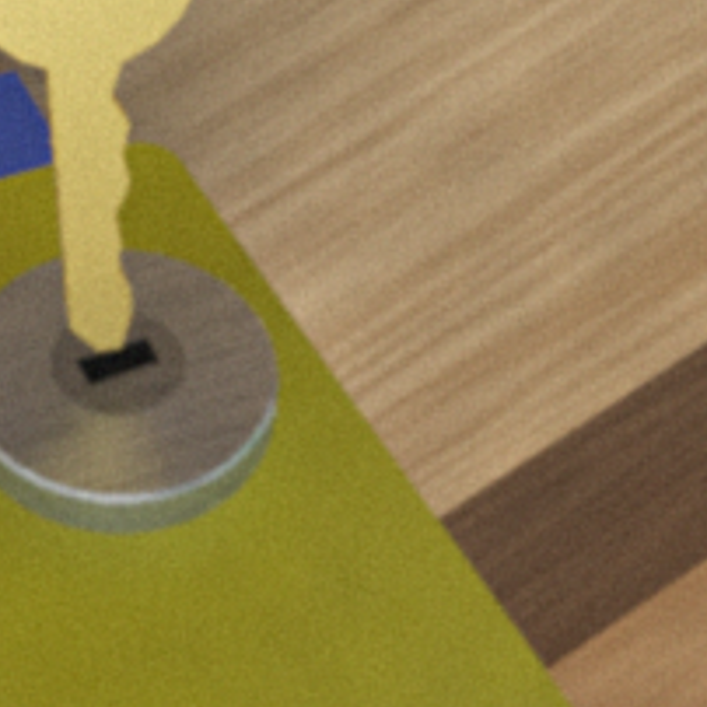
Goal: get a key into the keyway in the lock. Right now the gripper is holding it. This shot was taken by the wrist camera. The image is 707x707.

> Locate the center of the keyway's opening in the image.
(117, 361)

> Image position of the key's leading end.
(107, 339)

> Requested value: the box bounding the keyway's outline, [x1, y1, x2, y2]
[75, 337, 160, 386]

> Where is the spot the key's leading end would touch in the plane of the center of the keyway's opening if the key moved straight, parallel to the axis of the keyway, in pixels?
(106, 374)

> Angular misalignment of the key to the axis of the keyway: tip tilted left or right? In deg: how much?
right, 3.5°

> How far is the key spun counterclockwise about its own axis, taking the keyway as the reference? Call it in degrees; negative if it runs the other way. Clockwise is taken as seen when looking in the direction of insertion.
-11.9

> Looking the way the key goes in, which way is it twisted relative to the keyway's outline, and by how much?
Clockwise, 11.9°

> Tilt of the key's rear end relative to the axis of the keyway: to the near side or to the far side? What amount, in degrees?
far side, 7.5°

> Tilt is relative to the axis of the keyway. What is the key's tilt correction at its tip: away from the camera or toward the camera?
The tip needs 7.5° away from the camera.

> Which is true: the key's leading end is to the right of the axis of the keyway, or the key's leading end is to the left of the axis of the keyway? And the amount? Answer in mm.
left, 1.0 mm

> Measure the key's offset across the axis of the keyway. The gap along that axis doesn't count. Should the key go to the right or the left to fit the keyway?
It should go to the right.

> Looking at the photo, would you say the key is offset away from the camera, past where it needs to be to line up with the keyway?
No

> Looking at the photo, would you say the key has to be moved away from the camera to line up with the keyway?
Yes
